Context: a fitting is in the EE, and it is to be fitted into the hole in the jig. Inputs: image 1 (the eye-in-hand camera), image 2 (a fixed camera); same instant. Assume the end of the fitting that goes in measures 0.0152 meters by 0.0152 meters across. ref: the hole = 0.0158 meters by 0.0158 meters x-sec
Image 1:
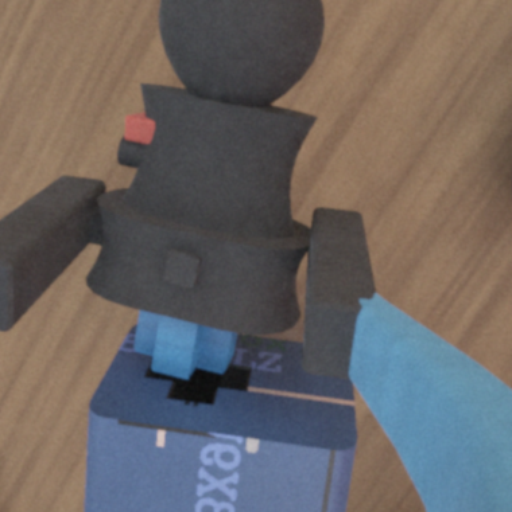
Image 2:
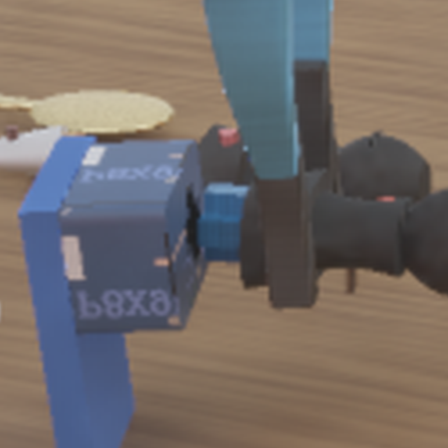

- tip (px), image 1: (183, 355)
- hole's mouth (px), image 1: (199, 371)
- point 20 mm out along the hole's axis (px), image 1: (209, 258)
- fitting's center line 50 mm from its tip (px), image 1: (236, 51)
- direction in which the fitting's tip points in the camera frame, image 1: [-0.18, 0.97, 0.15]
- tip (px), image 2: (206, 222)
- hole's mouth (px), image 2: (193, 225)
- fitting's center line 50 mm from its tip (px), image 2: (441, 240)
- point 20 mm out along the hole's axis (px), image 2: (287, 221)
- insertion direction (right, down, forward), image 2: [-1.00, 0.03, 0.03]
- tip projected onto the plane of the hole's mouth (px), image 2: (196, 222)
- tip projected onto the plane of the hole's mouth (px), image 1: (182, 367)

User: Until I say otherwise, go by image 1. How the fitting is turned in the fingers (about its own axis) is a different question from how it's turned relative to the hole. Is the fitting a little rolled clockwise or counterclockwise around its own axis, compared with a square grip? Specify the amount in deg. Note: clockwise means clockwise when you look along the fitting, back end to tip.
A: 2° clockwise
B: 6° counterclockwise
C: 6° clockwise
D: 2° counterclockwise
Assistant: C

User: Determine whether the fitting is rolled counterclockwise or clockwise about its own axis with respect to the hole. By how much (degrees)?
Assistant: clockwise, 6°

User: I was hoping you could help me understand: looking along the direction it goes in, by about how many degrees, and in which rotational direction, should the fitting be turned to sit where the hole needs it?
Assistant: 6° counterclockwise

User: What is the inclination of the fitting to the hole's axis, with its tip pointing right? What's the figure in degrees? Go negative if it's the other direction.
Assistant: -5

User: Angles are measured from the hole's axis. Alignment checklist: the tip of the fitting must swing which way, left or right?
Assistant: right

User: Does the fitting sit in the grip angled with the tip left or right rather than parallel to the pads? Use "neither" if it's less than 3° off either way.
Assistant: left

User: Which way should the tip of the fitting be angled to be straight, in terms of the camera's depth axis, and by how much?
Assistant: Away from the camera, 5°

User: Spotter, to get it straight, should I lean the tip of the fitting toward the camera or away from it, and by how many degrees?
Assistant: Away from the camera, 5°

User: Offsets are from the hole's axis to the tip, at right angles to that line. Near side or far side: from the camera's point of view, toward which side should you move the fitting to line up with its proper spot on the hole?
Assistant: Near side

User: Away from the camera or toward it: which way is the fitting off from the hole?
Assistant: away

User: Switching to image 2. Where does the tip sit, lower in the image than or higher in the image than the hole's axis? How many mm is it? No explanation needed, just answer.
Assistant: higher, 0.6 mm

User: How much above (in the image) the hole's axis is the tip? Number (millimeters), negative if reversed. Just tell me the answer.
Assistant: 0.6
